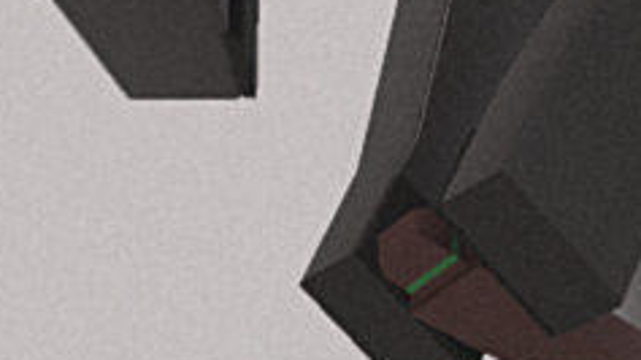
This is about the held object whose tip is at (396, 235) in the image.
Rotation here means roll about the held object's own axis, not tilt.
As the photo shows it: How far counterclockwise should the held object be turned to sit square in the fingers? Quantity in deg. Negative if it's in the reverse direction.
-9
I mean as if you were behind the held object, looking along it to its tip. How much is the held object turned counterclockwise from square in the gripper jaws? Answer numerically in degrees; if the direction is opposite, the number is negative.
-9
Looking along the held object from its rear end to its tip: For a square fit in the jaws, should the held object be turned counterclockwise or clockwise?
Counterclockwise
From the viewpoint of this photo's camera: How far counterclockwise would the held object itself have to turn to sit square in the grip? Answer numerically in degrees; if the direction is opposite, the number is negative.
-9
